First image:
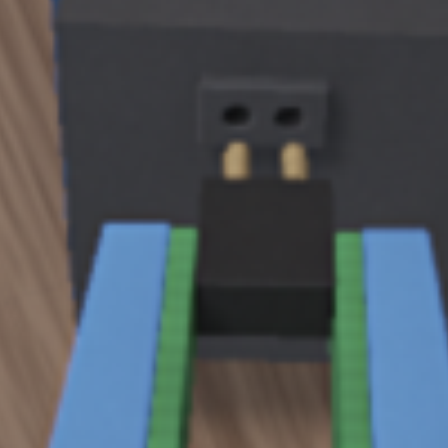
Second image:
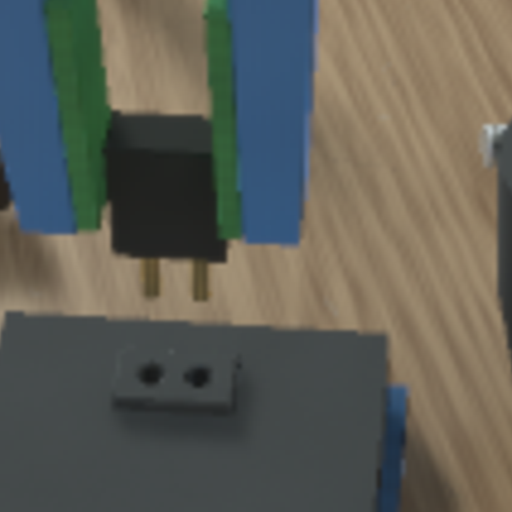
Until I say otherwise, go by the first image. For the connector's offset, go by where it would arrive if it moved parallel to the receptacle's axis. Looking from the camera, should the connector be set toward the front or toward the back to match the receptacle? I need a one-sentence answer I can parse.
It should be set toward the back.
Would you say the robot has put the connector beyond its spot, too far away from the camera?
No
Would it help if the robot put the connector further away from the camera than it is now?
Yes
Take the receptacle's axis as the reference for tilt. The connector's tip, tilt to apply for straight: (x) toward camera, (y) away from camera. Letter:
x
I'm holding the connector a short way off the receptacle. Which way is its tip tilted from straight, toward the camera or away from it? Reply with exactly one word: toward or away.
away
